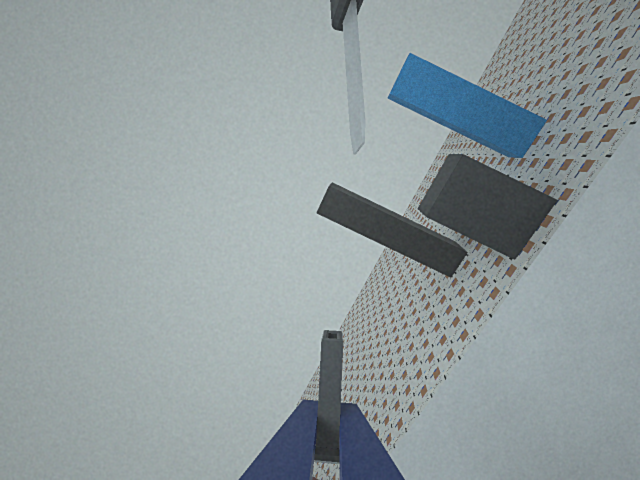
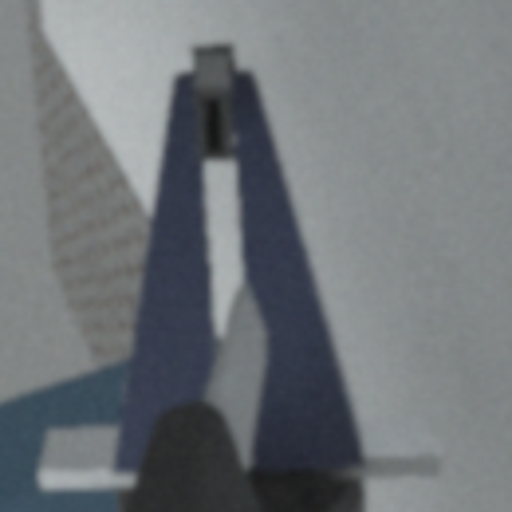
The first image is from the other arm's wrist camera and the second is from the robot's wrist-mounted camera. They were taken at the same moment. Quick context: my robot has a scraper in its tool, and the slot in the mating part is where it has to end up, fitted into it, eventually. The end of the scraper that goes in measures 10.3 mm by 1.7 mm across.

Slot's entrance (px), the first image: (332, 334)
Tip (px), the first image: (358, 148)
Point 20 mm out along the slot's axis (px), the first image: (335, 279)
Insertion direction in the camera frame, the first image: [-0.05, 0.99, -0.10]
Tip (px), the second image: (253, 307)
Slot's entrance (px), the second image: (214, 125)
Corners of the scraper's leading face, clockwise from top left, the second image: (241, 282), (246, 281), (265, 332), (260, 334)
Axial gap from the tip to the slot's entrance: 65.8 mm
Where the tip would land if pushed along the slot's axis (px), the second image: (245, 175)
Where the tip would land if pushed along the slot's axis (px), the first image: (350, 342)
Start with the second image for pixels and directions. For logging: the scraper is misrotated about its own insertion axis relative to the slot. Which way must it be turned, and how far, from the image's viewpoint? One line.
clockwise 17 degrees
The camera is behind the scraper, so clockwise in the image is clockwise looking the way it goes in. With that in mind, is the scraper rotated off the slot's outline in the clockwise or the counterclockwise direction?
It's rotated off in the counterclockwise direction.
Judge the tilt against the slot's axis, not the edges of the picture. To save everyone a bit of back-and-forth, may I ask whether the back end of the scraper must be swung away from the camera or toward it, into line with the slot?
Away
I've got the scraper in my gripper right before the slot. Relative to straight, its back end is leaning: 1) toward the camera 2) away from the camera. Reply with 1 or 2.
1
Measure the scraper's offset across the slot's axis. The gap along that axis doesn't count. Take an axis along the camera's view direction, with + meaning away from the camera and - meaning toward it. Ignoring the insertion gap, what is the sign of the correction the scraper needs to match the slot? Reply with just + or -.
-
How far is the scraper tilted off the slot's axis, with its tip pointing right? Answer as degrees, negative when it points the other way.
6
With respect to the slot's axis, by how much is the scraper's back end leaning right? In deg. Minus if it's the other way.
-6
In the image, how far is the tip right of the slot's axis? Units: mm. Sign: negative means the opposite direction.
6.4
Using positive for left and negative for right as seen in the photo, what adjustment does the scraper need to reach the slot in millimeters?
+6.4 mm
